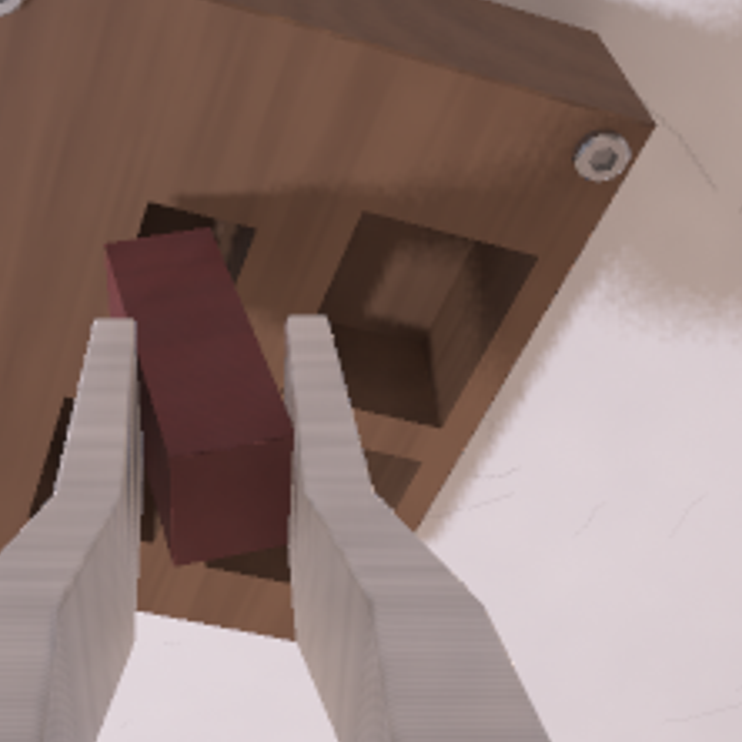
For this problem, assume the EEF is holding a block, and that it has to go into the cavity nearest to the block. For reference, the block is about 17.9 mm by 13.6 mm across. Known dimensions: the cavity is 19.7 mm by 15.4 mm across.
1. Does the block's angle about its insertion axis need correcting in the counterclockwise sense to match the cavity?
No.
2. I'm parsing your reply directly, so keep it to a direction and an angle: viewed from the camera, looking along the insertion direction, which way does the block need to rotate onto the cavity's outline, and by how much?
clockwise 18°
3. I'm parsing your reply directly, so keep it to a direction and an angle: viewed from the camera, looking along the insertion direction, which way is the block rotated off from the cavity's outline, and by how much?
counterclockwise 18°
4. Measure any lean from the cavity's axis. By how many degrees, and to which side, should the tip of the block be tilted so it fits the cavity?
14° to the right
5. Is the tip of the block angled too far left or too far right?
Too far left
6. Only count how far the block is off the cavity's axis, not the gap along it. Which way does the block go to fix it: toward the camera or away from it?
Away from the camera, 4 mm.
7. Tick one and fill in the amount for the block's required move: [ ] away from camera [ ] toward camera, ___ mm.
Away from camera, 4 mm
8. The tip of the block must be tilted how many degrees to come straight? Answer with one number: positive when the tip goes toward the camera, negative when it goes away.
-3°
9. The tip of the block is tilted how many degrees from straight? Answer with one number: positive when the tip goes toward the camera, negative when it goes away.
+3°
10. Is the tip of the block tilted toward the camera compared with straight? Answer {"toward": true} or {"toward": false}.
{"toward": true}
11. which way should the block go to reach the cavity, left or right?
right
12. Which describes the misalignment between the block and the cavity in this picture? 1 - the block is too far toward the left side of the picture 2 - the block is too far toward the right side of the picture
1
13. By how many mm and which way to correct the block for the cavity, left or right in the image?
3 mm right
